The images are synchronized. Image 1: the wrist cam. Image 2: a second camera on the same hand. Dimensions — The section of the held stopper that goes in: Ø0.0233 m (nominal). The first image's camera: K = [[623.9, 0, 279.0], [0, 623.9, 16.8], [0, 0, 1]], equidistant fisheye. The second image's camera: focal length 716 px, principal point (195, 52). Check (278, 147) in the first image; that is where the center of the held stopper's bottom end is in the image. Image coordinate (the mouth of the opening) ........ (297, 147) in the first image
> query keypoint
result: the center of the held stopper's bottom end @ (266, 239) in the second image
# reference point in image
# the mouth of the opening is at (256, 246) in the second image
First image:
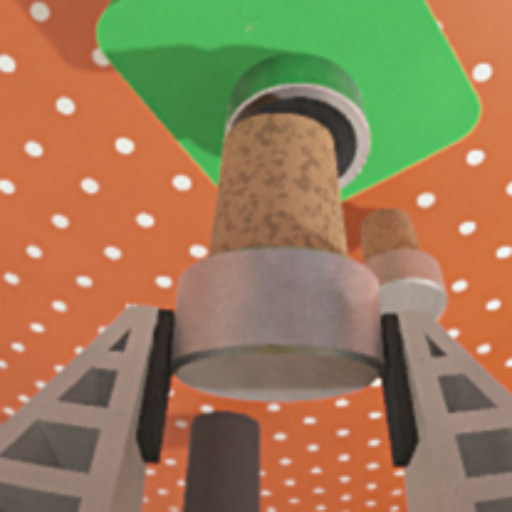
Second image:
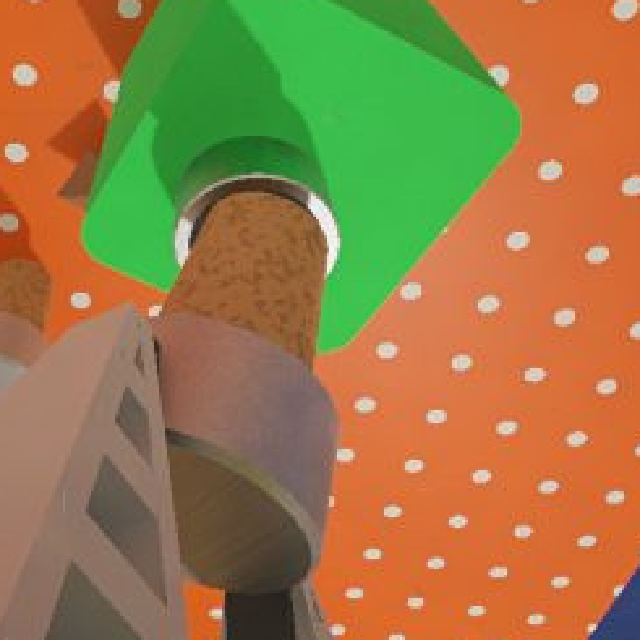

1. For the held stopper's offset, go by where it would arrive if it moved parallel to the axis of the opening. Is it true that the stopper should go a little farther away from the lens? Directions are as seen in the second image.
Yes
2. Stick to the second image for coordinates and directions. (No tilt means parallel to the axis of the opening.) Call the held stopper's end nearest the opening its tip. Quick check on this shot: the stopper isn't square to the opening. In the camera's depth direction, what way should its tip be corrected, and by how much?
Away from the camera, 7°
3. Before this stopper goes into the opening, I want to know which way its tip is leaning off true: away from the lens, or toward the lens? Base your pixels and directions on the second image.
Toward the lens
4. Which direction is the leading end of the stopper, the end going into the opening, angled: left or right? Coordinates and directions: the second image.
right
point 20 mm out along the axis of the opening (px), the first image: (300, 214)
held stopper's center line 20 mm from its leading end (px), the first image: (278, 240)
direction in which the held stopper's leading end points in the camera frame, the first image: [0.00, -0.67, 0.74]
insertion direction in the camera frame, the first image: [0.00, -0.41, 0.91]
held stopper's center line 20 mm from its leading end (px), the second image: (235, 339)
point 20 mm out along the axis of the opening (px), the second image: (263, 332)
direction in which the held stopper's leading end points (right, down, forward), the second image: [0.30, -0.51, 0.81]
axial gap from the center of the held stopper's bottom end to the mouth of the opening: 4.5 mm
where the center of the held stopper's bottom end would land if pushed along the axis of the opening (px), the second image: (264, 223)
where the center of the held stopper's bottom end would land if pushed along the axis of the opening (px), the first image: (278, 133)
